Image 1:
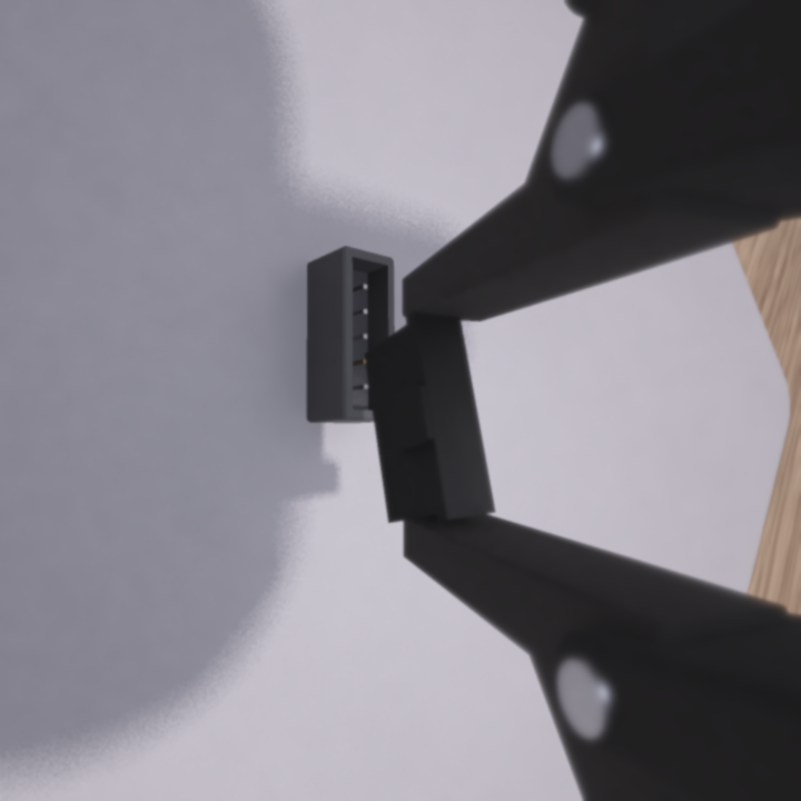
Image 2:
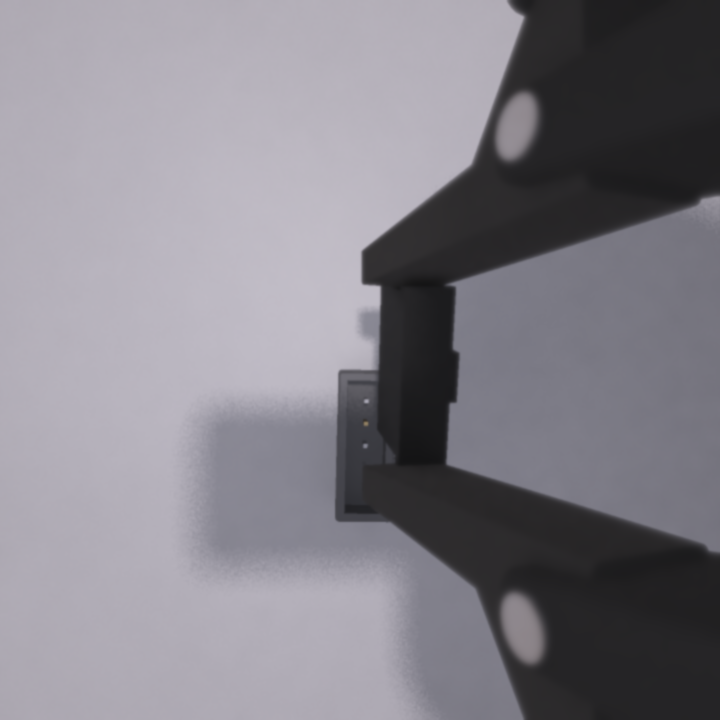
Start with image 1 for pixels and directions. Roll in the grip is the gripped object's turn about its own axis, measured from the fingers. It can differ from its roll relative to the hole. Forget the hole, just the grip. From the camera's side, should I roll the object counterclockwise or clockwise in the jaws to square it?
clockwise

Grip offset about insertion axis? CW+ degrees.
-2°

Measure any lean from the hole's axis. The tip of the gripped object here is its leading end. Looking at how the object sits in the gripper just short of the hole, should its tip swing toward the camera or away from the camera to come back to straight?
Its tip should swing 7° toward the camera.

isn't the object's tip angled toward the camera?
no

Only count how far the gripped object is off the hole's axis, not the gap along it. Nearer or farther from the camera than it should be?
nearer

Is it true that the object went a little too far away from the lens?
No

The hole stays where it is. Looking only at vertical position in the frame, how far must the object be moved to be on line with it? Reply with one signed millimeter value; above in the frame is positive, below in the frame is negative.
+15.7 mm

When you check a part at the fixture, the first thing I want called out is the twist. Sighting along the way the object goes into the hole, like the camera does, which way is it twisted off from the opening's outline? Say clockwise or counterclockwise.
counterclockwise

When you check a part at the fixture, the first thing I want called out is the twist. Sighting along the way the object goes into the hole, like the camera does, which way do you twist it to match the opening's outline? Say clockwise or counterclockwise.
clockwise

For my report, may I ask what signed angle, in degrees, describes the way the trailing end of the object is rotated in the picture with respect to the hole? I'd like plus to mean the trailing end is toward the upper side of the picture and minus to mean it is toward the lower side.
+12°

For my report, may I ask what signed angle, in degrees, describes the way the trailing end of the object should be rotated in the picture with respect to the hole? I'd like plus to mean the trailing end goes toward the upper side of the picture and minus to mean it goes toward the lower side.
-12°

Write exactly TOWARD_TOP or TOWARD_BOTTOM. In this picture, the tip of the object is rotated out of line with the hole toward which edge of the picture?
TOWARD_BOTTOM
